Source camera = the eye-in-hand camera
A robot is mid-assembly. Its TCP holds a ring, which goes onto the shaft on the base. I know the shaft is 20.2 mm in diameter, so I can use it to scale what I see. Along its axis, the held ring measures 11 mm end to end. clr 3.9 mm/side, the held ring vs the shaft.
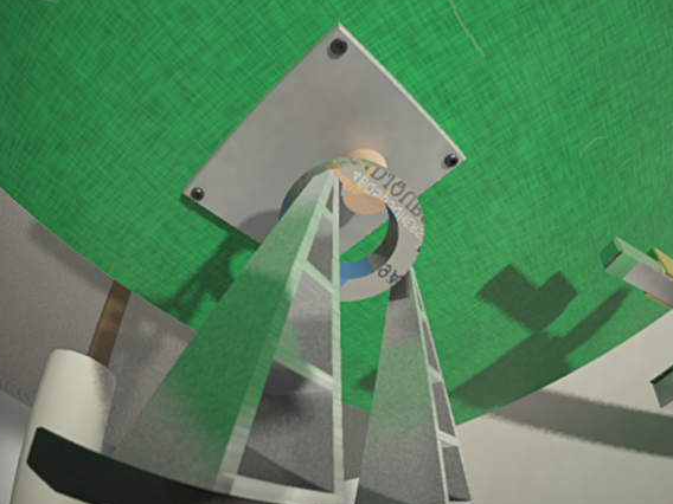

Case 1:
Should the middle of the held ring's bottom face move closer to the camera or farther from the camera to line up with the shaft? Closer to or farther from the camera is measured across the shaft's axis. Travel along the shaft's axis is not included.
farther
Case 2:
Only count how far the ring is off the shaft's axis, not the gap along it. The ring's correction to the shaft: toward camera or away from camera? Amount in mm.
Away from camera, 9.5 mm.
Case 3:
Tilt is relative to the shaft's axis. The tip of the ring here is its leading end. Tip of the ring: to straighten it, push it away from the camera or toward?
Toward
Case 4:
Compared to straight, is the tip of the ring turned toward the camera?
No
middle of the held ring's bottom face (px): [346, 224]
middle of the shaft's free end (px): [368, 194]
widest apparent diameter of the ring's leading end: 135 px
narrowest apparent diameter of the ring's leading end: 123 px
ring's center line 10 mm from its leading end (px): [353, 236]
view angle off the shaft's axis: 38°
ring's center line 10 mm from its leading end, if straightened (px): [350, 245]
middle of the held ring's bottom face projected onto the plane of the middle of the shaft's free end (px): [340, 179]
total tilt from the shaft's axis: 20°
